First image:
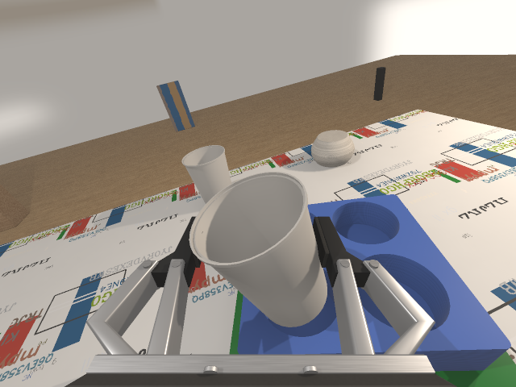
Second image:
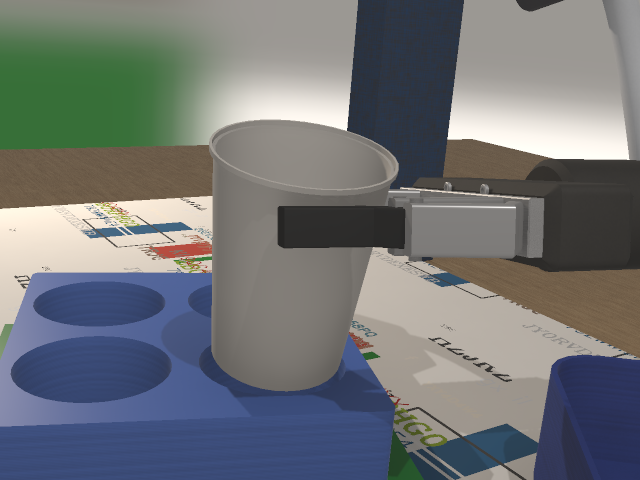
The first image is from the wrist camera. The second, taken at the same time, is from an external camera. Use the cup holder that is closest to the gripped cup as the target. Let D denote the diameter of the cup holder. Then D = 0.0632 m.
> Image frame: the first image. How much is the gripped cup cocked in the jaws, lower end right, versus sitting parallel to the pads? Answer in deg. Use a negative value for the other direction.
22

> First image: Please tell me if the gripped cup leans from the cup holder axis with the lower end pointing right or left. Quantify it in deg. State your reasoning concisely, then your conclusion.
Lower end at (292, 289)
50 mm back along its center line: (270, 251)
If it were straight, that would be at (284, 248)
The difference has a component of 14.5 px left
At about 1.5 px/mm, that's 14.5 / 1.5 = 9.7 mm
Its top leans asin(9.7 / 50) = 11° that way, so its lower end points right
=> Right, 11°

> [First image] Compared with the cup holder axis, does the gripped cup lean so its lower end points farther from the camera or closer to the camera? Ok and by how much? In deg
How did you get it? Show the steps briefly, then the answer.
Lower end at (292, 289)
50 mm back along its center line: (270, 251)
If it were straight, that would be at (284, 248)
The difference has a component of 0.6 px closer to the camera
At about 1.19 px/mm, that's 0.6 / 1.19 = 0.5 mm
Its top leans asin(0.5 / 50) = 1° that way, so its lower end points farther from the camera
=> Farther, 1°
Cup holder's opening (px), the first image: (298, 293)
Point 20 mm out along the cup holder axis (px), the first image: (296, 279)
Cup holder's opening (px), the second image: (272, 362)
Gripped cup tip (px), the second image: (276, 350)
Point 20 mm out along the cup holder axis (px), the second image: (275, 318)
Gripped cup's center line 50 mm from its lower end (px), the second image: (291, 246)
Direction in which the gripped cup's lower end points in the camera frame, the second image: [-0.14, 0.89, 0.44]
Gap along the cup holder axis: 7.4 mm
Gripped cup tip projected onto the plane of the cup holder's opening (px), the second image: (275, 366)
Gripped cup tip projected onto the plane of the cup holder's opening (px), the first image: (293, 294)

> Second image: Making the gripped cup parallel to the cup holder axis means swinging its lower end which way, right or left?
Right

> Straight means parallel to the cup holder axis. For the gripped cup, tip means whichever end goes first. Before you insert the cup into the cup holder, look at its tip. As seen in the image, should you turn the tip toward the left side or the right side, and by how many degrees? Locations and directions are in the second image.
The right side, 4 degrees
